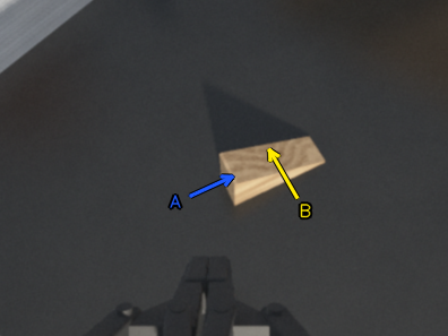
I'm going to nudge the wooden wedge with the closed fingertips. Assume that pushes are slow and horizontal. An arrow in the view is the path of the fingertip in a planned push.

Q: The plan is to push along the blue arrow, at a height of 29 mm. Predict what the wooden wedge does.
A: It slides along with almost no turn.
